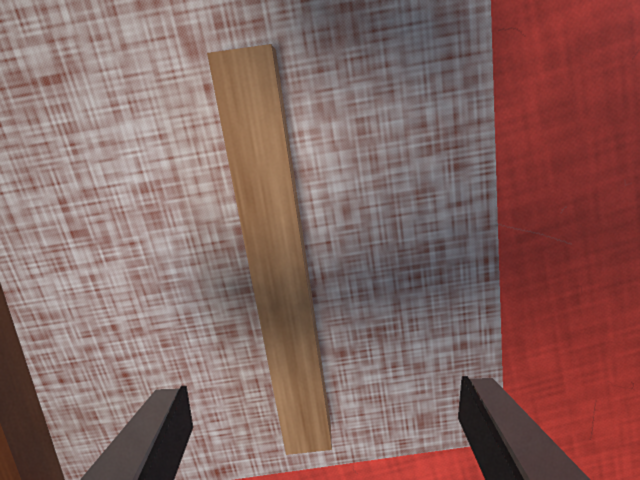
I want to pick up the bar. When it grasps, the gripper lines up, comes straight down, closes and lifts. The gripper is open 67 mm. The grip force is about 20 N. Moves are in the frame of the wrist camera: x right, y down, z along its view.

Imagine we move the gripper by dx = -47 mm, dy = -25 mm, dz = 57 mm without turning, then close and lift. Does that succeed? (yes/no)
no
